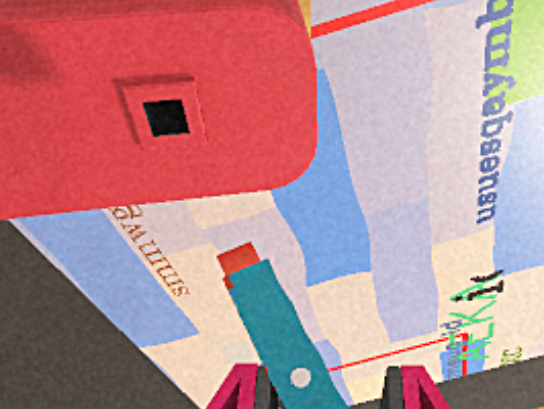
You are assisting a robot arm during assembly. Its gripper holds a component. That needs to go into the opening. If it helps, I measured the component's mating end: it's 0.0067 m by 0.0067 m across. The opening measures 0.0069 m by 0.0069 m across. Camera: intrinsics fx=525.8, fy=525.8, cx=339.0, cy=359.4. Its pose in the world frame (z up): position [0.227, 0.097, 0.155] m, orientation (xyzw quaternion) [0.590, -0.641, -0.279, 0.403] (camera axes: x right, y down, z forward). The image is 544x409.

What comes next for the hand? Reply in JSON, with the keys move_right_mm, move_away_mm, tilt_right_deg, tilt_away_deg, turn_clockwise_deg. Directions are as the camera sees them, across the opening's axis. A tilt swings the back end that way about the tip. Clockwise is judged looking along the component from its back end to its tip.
{"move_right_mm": -10.9, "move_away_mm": -10.6, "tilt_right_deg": -15, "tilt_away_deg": 1, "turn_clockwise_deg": 7}
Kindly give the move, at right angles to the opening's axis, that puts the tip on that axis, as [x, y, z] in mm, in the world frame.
[12.0, 9.4, 0.0]
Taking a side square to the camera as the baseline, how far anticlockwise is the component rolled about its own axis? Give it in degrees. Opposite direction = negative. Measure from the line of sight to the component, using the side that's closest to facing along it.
-3
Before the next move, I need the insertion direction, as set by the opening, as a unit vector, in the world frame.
[0.00, 0.00, -1.00]
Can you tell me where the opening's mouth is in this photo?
(166, 118)
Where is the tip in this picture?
(237, 259)
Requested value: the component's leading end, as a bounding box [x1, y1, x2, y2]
[215, 240, 258, 278]
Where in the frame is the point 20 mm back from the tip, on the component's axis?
(279, 341)
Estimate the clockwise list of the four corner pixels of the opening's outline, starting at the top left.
(142, 102), (181, 99), (189, 132), (153, 136)
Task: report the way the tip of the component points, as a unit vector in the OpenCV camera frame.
[-0.43, -0.77, 0.46]
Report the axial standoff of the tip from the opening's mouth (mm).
27.0
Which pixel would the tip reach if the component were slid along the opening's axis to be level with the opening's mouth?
(226, 166)
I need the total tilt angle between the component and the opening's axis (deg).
15
